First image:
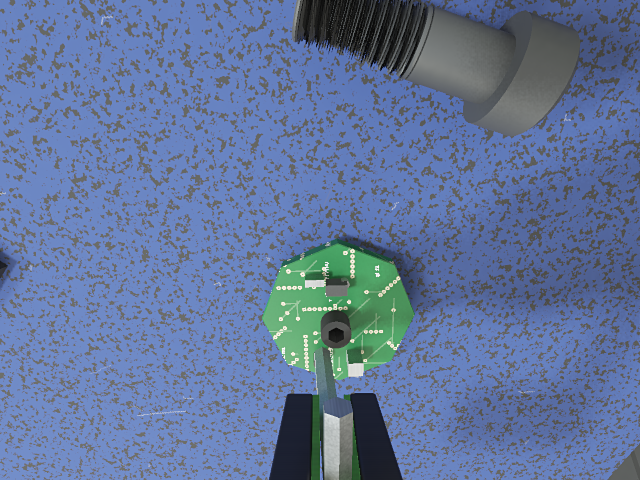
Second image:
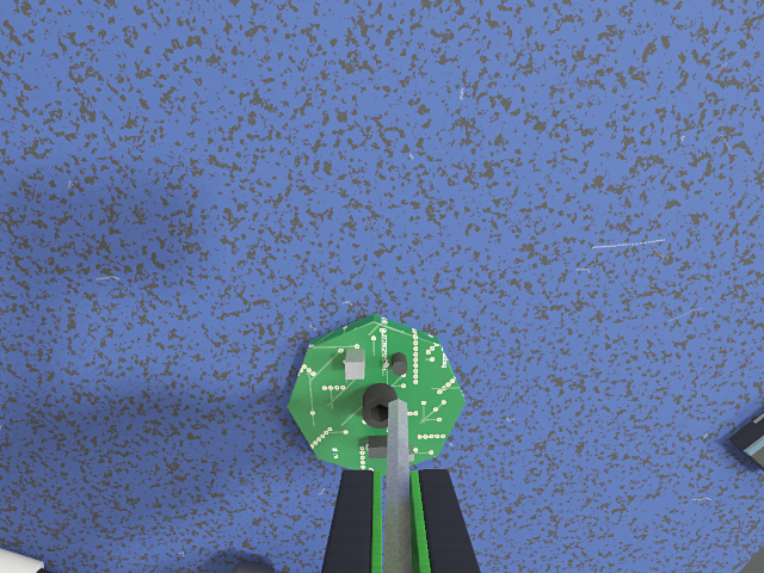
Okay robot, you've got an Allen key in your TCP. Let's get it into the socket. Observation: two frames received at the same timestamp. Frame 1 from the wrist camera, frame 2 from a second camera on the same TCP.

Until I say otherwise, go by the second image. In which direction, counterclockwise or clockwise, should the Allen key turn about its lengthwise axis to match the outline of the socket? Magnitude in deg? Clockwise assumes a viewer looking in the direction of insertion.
counterclockwise, 2°
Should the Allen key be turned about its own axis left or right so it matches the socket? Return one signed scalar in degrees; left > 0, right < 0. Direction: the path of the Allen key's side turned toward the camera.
2
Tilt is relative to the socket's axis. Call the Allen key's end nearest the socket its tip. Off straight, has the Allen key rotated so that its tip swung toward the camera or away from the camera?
Toward the camera
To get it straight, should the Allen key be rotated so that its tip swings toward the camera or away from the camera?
Away from the camera
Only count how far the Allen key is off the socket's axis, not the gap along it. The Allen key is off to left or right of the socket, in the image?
Right
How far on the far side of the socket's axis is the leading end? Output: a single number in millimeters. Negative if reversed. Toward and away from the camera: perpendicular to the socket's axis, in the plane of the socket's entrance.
-5.0
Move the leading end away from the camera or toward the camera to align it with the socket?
away
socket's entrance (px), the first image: (336,335)
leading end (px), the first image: (322,354)
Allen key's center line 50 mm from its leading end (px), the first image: (335,469)
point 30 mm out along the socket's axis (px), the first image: (341,393)
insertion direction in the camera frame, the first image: [-0.01, -0.29, 0.96]
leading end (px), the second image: (397,406)
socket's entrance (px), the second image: (380,413)
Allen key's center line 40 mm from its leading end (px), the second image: (397,532)
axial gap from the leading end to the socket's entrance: 4.1 mm
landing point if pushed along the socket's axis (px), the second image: (397,398)
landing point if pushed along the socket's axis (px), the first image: (321,347)
